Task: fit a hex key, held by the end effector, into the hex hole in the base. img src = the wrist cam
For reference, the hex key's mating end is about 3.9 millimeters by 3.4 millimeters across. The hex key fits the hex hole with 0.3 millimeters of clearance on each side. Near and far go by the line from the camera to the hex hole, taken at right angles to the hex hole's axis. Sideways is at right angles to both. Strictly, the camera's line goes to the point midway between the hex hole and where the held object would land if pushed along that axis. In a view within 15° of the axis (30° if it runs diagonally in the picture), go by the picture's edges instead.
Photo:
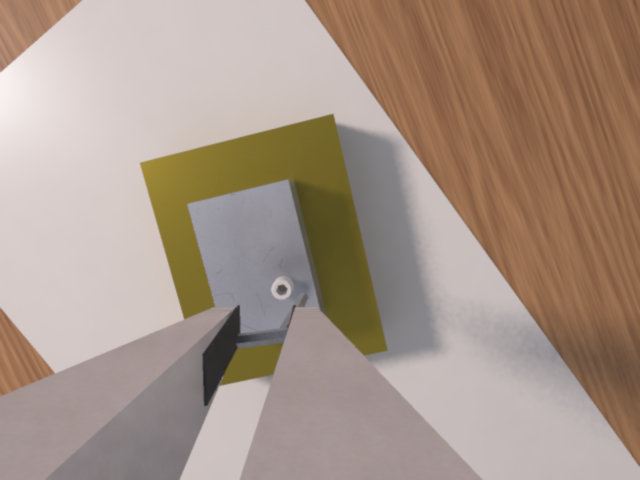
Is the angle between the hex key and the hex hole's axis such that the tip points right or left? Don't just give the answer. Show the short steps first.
Tip at (303,297)
30 mm back along its center line: (287,326)
If it were straight, that would be at (294,325)
The difference has a component of 5.6 px left
At about 3.51 px/mm, that's 5.6 / 3.51 = 1.6 mm
Its back end leans asin(1.6 / 30) = 3° that way, so its tip points right
So: Right
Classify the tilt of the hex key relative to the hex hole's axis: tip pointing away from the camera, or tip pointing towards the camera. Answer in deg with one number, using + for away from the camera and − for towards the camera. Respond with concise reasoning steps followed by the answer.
If it were straight, the hex key would be seen about 16° from end-on
It's seen about 18° from end-on
Its back end leans 18 - 16 = 2° away from the camera, so its tip points towards the camera
So: -2
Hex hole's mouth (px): (281,289)
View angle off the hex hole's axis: 16°
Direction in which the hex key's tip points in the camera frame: [0.11, -0.15, 0.98]
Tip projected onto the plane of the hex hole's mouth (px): (304,294)
